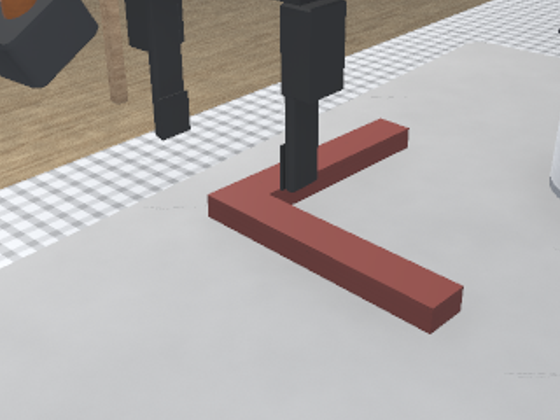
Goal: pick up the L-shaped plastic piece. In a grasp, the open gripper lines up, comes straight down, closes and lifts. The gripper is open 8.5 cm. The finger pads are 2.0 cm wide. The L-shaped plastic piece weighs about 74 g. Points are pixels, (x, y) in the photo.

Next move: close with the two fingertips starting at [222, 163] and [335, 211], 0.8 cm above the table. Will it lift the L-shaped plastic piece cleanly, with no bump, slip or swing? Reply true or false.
true
